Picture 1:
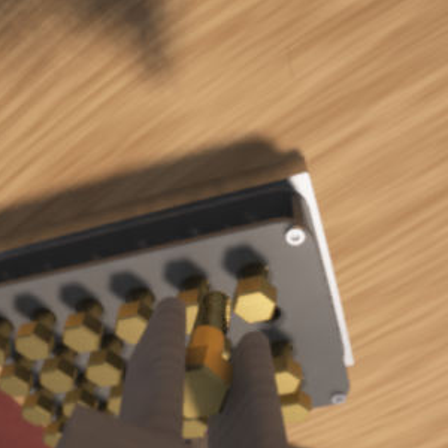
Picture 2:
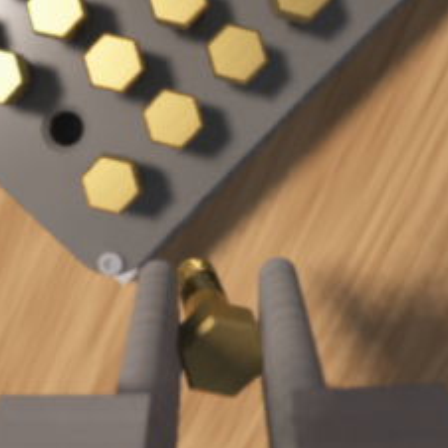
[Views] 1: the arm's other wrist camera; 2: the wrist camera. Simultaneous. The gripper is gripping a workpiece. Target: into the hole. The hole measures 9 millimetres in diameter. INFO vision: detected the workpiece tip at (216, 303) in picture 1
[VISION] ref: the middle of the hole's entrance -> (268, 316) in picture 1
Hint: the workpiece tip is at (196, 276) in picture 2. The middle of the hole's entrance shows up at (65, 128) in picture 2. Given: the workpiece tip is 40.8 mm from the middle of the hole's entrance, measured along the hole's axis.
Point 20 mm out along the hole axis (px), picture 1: (269, 357)
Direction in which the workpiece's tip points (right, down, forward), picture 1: [0.14, -0.38, 0.92]
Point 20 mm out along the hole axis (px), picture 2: (47, 129)
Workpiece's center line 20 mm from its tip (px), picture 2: (210, 318)
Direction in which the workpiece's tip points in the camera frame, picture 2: [-0.14, -0.35, 0.93]
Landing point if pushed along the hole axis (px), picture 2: (200, 241)
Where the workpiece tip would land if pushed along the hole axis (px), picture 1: (224, 215)
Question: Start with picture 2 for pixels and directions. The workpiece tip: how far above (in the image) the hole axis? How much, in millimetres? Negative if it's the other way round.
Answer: -28
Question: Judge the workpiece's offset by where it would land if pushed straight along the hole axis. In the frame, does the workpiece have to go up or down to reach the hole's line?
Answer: It has to go up in the frame.
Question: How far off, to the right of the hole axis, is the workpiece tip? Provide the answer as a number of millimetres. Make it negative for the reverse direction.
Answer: +33
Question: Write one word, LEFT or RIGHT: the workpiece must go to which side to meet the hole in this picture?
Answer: LEFT
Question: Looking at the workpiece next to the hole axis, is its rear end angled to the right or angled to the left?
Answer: Right
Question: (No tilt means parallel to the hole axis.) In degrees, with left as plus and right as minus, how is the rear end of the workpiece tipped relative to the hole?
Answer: -8°
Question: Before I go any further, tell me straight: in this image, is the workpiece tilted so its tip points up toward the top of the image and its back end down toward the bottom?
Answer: Yes
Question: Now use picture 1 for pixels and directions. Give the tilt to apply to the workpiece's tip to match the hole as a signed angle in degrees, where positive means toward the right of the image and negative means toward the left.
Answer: -3°
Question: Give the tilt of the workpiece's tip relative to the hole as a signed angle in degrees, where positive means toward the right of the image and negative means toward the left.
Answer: +3°
